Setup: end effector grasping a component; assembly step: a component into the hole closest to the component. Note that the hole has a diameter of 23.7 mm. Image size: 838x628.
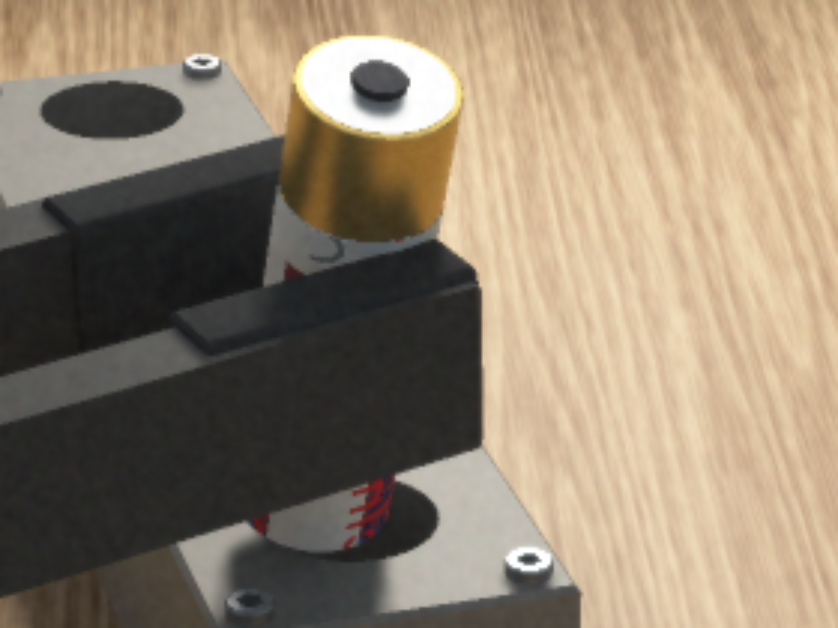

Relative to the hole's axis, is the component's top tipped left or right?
right
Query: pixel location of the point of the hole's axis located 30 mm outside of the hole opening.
[353, 318]
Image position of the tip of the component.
[311, 498]
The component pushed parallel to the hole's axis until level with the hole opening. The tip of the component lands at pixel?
[311, 527]
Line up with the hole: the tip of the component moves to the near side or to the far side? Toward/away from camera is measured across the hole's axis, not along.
far side
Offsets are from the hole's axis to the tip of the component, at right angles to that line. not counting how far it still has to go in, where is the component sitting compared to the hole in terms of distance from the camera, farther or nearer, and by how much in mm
nearer, 2.7 mm
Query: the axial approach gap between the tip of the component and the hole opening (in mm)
4.4 mm
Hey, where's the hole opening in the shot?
[351, 517]
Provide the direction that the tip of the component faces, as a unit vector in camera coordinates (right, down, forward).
[-0.16, 0.78, 0.61]
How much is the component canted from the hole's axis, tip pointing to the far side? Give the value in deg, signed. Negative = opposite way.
13.7
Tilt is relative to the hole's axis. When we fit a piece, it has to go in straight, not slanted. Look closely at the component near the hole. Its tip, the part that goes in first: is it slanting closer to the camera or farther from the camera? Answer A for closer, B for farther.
B
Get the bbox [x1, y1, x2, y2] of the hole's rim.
[264, 474, 438, 561]
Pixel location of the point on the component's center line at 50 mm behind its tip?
[358, 210]
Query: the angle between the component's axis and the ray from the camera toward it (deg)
46.9°
